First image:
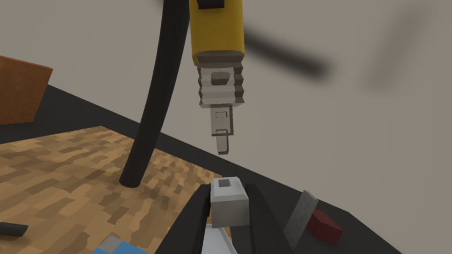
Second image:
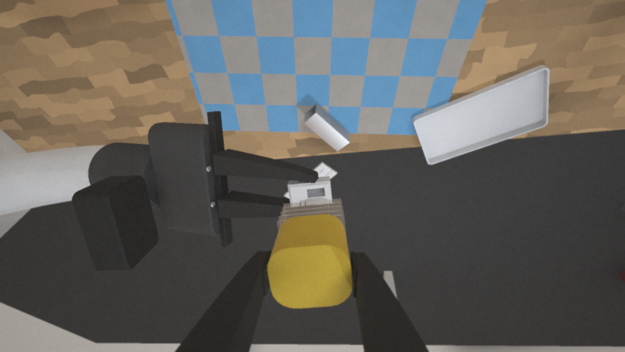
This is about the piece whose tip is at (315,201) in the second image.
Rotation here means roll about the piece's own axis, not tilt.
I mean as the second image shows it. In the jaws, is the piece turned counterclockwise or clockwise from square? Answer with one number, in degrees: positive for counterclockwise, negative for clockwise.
6
